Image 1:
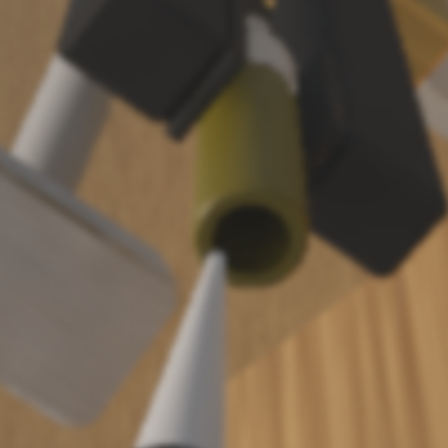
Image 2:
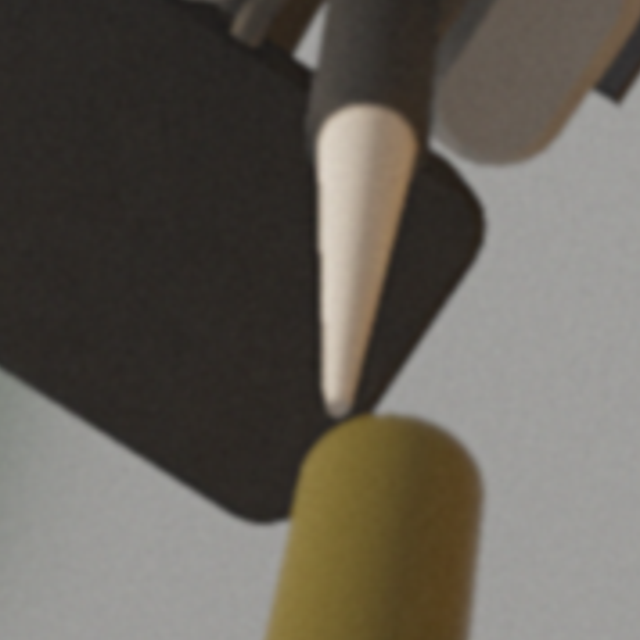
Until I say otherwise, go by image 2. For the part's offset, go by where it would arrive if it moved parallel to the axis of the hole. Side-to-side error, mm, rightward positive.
-3.6 mm

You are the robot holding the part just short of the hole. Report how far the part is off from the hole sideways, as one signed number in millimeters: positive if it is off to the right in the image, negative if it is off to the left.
-3.6 mm

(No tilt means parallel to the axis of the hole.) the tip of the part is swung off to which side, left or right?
right

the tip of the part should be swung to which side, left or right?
left

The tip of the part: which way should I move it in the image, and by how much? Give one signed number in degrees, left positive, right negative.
3°

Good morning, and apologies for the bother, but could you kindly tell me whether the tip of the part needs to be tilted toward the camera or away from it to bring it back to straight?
Toward

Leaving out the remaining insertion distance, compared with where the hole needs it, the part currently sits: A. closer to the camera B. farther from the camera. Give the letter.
B
